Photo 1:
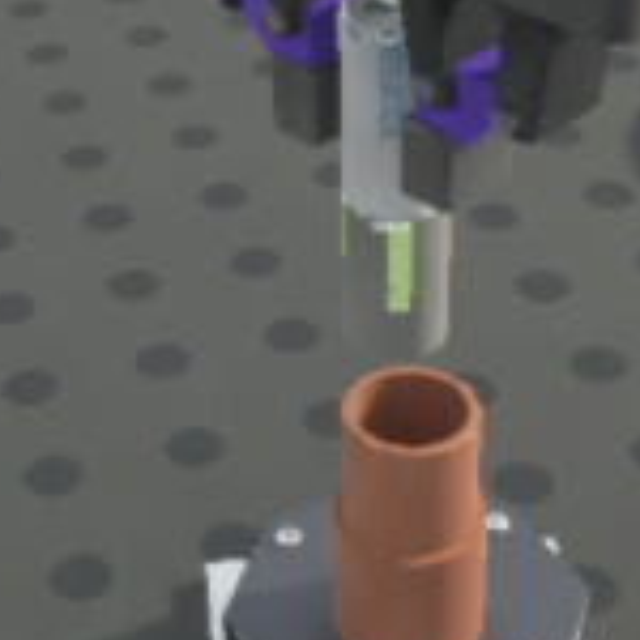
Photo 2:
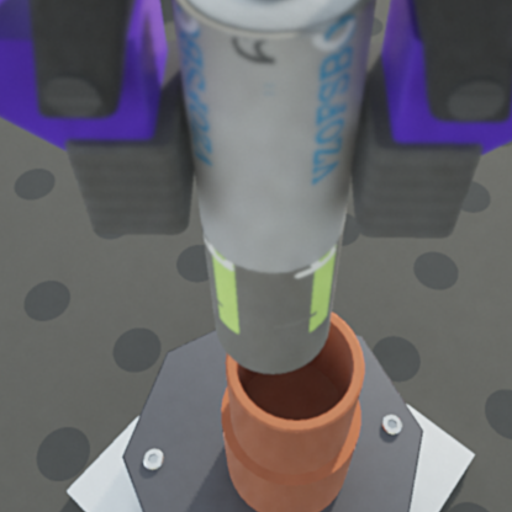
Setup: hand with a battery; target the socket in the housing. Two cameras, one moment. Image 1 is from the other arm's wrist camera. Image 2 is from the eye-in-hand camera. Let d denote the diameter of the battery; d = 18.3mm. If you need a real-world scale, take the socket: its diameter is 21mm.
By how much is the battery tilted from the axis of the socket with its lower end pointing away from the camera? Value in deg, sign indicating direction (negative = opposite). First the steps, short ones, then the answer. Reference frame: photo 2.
If it were straight, the battery would be seen about 27° from end-on
It's seen about 28° from end-on
Its upper end leans 28 - 27 = 1° further from the camera, so its lower end points nearer to the camera
Answer: -1
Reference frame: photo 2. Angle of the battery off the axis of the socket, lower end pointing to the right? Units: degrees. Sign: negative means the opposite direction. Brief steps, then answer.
Lower end at (272, 320)
50 mm back along its center line: (273, 94)
If it were straight, that would be at (275, 98)
The difference has a component of 2.7 px to the left
At about 9.61 px/mm, that's 2.7 / 9.61 = 0.3 mm
Its upper end leans asin(0.3 / 50) = 0° that way
Answer: 0
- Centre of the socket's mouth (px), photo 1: (410, 408)
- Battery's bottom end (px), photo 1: (394, 331)
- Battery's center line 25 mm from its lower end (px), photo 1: (395, 213)
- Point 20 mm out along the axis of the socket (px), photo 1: (411, 321)
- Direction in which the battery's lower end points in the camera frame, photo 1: [0.07, 0.84, 0.53]
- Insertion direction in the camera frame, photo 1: [0.07, 0.84, 0.54]
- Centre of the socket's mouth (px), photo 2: (294, 361)
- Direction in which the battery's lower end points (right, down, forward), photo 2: [0.01, 0.63, 0.77]
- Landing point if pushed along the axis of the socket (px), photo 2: (271, 361)
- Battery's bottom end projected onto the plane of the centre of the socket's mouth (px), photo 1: (394, 398)
